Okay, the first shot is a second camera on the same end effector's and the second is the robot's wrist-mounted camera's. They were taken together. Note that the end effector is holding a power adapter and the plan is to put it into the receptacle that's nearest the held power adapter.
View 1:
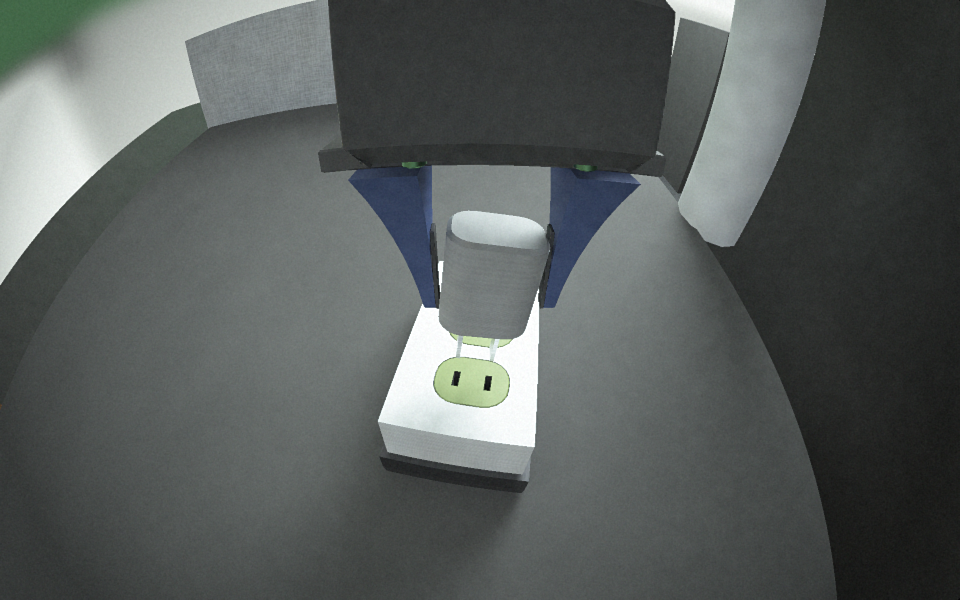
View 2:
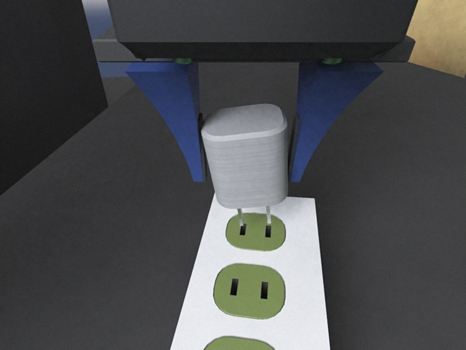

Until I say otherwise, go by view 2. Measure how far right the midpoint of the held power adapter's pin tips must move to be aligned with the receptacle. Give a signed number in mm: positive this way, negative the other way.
0.2

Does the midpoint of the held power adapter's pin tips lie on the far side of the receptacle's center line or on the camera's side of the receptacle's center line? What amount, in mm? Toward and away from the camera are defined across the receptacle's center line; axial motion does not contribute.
camera's side, 3.7 mm

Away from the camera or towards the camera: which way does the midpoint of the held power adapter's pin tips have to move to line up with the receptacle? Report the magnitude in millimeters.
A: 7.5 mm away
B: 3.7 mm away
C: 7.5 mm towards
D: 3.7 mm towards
B

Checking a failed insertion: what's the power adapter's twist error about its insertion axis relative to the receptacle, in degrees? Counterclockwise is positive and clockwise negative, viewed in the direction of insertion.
8°

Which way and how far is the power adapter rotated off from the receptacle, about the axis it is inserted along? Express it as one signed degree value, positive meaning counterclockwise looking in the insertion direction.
+8°

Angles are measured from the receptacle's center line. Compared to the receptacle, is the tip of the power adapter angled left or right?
Right.

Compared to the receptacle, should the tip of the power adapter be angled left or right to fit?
Left.
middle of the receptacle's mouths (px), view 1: (471, 380)
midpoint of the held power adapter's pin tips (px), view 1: (474, 353)
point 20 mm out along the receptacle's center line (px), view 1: (474, 346)
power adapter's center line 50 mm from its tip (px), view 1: (497, 238)
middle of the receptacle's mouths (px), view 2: (255, 230)
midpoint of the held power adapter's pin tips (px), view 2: (255, 220)
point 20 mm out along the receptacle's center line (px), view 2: (255, 202)
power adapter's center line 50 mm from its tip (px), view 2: (244, 127)
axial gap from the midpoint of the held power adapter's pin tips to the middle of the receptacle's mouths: 12.0 mm
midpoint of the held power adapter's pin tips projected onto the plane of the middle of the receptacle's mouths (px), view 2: (255, 236)
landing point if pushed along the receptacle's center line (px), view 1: (473, 373)

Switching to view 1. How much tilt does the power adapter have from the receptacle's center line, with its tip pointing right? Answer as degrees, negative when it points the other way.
-4

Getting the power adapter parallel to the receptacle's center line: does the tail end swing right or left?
left
